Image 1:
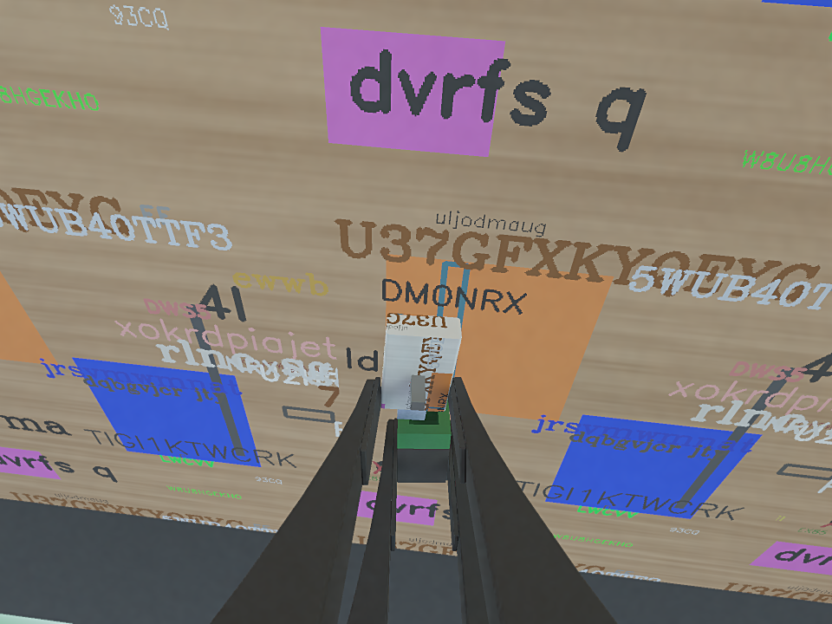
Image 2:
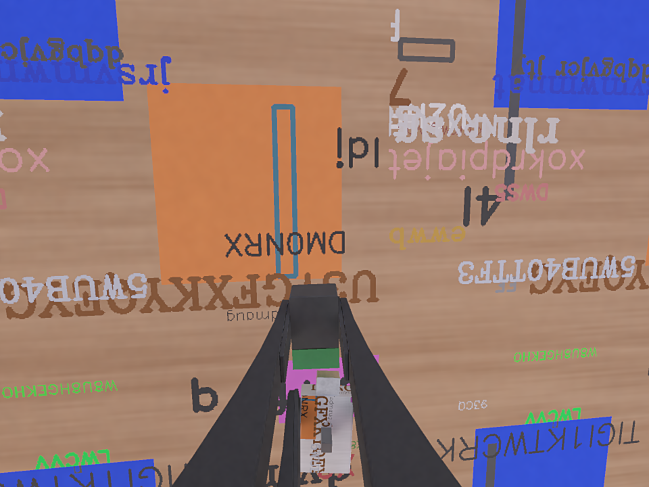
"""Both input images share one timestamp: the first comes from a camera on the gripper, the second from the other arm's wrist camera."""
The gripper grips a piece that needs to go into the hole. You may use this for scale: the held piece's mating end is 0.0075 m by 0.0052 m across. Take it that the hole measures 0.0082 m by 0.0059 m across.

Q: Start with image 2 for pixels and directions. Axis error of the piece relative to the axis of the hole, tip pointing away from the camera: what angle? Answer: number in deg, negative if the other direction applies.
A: 3
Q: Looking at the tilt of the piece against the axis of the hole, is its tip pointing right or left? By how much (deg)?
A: Right, 4°
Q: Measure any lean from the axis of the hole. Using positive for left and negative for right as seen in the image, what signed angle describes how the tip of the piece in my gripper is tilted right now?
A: -4°
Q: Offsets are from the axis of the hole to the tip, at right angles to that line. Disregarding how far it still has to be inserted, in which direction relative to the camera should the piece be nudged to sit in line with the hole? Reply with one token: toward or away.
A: away
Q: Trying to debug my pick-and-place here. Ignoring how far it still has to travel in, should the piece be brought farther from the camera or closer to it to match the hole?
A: Farther
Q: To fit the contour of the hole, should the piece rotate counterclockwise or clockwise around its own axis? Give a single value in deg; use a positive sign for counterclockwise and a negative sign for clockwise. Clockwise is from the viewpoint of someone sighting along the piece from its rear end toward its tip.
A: 0
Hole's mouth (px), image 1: [423, 416]
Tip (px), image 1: [410, 412]
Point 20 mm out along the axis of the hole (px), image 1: [426, 365]
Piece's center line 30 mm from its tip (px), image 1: [422, 334]
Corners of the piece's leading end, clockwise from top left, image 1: [397, 403], [424, 405], [424, 420], [396, 419]
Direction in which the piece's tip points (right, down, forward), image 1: [-0.10, 0.74, 0.66]
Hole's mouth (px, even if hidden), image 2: [316, 359]
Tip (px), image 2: [328, 374]
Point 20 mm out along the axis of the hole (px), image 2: [318, 413]
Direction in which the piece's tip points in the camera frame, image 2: [0.05, -0.99, -0.15]
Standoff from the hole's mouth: 4.2 mm
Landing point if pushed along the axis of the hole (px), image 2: [327, 362]
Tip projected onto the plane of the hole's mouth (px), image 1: [410, 422]
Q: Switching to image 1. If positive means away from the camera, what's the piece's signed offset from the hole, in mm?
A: -2.3 mm
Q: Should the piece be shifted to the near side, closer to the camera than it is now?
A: No
